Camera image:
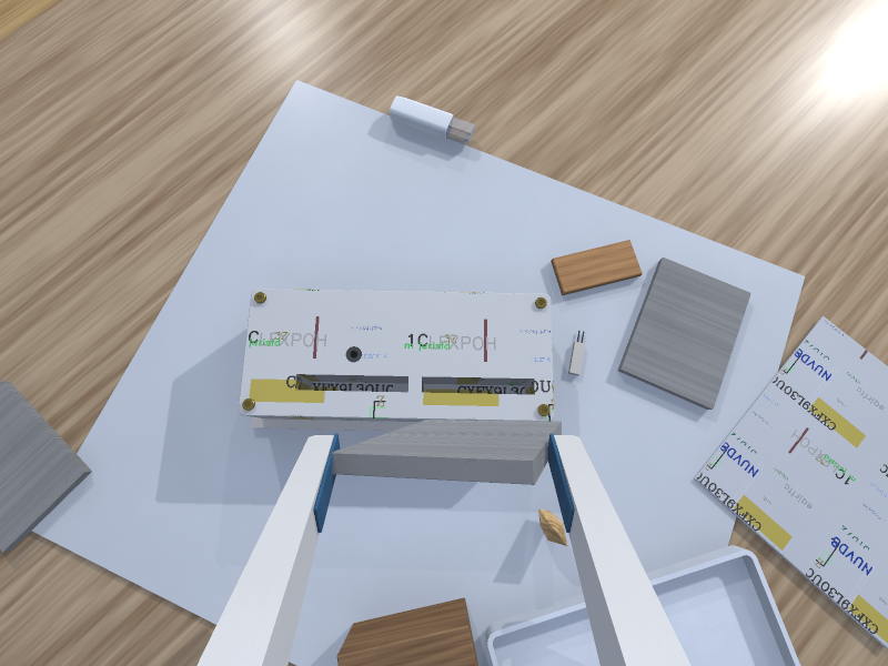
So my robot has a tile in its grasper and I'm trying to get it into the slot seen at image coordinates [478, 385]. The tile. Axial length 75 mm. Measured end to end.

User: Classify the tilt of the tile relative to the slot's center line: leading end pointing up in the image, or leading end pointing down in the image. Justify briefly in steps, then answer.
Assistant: Leading end at x=491, y=427
50 mm back along its center line: x=454, y=450
If it were straight, that would be at x=507, y=421
The difference has a component of 28.2 px down in the image
At about 3.41 px/mm, that's 28.2 / 3.41 = 8.3 mm
Its top leans asin(8.3 / 50) = 10° that way, so its leading end points up in the image
Answer: Up
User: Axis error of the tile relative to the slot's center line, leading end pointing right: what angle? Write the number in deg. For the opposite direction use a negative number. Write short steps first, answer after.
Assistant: Leading end at x=491, y=427
50 mm back along its center line: x=454, y=450
If it were straight, that would be at x=507, y=421
The difference has a component of 52.6 px left
At about 3.33 px/mm, that's 52.6 / 3.33 = 15.8 mm
Its top leans asin(15.8 / 50) = 18° that way, so its leading end points right
Answer: +18
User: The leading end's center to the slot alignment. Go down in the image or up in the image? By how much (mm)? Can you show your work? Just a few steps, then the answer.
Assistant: Leading end at x=491, y=427, slot at x=478, y=385
Gap along the axis ≈ 47.6 mm
Pushed straight in, it lands at x=482, y=430
Its miss has a component of 45.4 px down in the image
Scale that way ≈ 2.02 px/mm
Offset = 45.4 / 2.02 = 22.5 mm
Answer: Up, 22.5 mm
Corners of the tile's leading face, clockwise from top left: x=426, y=419, x=561, y=421, x=562, y=436, x=427, y=433
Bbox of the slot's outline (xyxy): [421, 376, 534, 394]
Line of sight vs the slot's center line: 8°
